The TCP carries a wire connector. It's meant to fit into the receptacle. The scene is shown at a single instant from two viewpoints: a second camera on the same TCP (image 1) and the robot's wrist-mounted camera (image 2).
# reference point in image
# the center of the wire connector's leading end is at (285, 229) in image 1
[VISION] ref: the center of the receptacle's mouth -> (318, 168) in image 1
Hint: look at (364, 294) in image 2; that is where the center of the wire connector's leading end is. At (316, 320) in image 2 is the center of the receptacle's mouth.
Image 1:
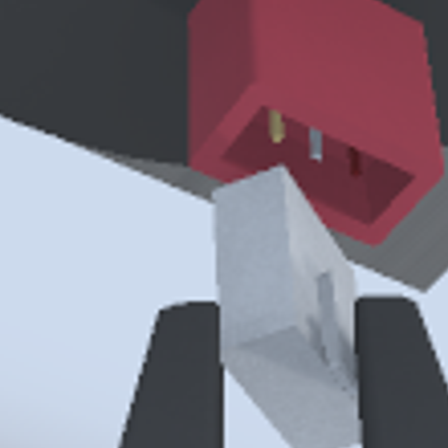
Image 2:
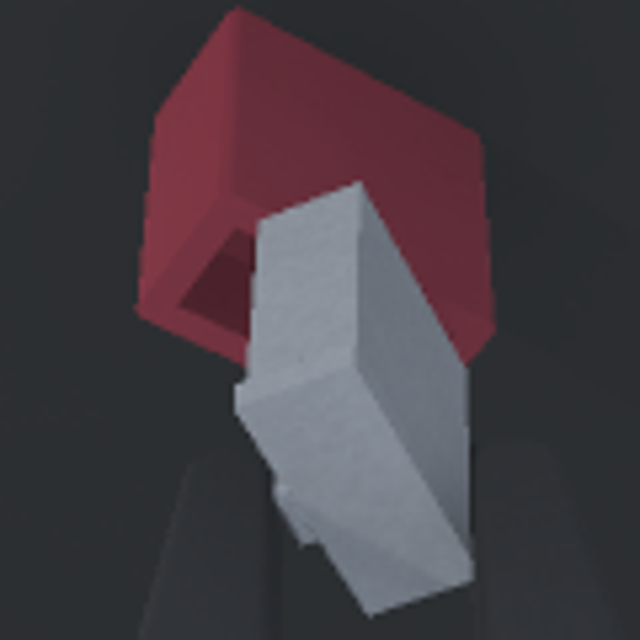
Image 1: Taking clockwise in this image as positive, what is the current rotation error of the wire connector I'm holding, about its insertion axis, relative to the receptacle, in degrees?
+32°

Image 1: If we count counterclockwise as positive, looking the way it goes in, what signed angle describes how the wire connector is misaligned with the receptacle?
-32°

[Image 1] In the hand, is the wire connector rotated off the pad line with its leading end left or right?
Left

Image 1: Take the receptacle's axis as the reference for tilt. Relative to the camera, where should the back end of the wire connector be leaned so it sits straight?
Toward the camera

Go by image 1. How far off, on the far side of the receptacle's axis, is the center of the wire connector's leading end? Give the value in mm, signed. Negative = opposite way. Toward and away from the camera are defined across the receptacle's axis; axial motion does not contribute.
+4.3

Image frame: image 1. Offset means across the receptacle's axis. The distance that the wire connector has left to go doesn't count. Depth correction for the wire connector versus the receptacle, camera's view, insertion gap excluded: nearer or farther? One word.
nearer

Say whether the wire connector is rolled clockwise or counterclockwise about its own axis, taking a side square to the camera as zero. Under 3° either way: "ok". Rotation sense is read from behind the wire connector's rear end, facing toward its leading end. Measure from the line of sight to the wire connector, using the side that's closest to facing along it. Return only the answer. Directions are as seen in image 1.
Counterclockwise

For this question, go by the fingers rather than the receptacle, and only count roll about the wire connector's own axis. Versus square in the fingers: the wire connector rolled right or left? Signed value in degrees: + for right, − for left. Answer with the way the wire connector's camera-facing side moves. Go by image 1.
-24
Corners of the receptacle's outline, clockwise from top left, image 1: (262, 105), (416, 175), (370, 226), (218, 160)
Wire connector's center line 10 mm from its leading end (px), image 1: (292, 315)
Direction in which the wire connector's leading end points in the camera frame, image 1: [-0.08, -0.75, 0.65]
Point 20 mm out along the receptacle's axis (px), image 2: (314, 541)
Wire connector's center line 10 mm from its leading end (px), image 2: (363, 396)
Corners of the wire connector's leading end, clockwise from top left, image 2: (258, 218), (359, 179), (466, 367), (369, 401)
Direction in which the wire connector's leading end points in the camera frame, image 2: [-0.01, -0.64, 0.77]
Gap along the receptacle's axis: 3.0 mm
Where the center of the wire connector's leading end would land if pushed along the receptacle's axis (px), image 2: (364, 263)
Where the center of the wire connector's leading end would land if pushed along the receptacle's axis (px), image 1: (283, 205)

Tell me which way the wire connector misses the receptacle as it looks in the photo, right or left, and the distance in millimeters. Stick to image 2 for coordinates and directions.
Right, 3.0 millimeters

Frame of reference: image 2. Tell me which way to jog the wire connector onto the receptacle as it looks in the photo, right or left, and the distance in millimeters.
Left, 3.0 millimeters
